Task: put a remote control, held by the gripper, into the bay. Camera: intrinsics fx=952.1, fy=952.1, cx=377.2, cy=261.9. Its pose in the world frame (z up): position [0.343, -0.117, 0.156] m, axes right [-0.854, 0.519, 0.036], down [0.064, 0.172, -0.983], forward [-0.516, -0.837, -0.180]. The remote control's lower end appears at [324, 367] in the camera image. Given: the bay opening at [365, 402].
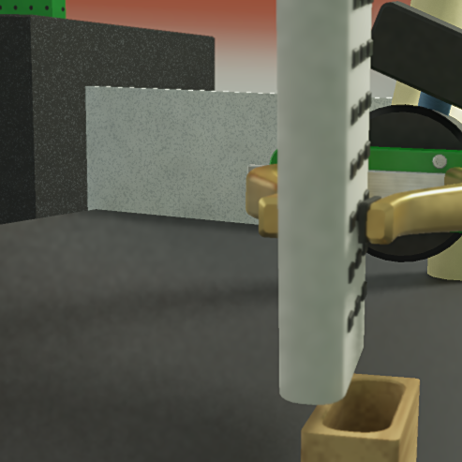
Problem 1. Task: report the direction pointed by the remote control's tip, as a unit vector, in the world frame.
[-0.08, -0.12, -0.99]
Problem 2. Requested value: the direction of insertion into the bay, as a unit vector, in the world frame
[0.00, 0.00, -1.00]
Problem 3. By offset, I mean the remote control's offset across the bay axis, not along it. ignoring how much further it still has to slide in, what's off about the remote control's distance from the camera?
it's too close
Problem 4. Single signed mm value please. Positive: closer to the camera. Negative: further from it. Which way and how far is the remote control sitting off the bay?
4.6
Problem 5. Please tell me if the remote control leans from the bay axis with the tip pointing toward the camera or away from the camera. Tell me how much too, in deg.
away, 8.2°
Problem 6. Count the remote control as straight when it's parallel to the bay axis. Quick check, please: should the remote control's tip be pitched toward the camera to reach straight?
Yes
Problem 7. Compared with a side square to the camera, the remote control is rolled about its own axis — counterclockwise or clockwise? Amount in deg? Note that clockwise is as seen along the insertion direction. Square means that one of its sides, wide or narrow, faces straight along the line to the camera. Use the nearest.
clockwise, 10.8°
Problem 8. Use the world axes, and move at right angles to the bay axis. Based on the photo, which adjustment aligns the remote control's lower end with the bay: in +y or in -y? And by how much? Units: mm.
+y, 1.4 mm
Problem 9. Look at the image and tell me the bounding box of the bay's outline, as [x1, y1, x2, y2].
[322, 378, 403, 432]
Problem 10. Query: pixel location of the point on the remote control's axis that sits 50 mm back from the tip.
[325, 170]
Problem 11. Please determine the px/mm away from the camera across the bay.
1.3
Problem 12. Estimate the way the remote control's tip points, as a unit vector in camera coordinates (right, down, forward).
[-0.03, 0.95, 0.32]
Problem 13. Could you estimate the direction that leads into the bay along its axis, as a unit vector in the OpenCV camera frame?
[-0.04, 0.98, 0.18]
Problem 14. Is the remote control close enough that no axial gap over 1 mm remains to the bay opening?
no
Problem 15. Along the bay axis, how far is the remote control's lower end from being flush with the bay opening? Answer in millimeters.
10.5 mm
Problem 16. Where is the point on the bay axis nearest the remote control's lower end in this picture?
[367, 363]
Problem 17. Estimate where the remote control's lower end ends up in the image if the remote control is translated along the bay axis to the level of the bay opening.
[322, 407]
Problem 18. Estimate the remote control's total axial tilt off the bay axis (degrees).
8.2°
